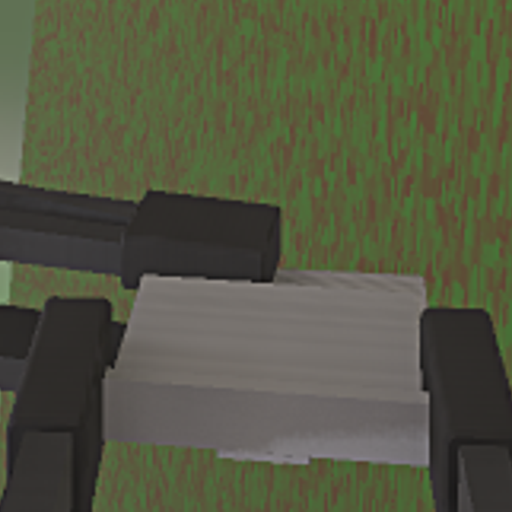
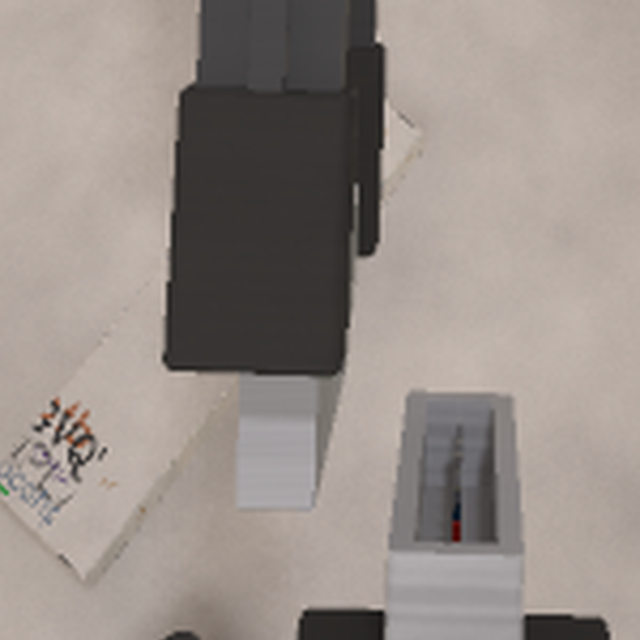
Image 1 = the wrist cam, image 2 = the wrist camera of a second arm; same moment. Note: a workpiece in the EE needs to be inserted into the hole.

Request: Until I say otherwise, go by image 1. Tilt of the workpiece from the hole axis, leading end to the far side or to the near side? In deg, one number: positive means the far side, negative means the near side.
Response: 0
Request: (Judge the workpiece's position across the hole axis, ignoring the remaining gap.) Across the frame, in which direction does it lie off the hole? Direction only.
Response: left
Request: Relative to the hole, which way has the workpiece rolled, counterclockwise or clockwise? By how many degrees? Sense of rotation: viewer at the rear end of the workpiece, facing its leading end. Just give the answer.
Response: 0 degrees
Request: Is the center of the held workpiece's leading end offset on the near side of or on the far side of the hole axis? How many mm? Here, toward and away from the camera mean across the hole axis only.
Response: 15.5 mm to the near side
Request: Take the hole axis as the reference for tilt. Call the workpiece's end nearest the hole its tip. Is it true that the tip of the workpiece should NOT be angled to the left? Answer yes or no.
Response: no
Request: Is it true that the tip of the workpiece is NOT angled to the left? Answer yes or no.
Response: yes
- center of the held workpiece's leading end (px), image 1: [277, 307]
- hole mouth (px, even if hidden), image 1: [284, 408]
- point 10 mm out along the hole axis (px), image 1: [282, 462]
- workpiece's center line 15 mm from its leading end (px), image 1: [268, 381]
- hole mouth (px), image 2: [458, 462]
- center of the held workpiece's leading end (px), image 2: [297, 430]
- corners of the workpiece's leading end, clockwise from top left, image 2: [285, 364], [347, 366], [314, 512], [235, 511]
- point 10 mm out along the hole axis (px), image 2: [461, 355]
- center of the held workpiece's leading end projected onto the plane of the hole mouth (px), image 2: [296, 462]
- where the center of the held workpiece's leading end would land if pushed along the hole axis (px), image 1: [278, 294]
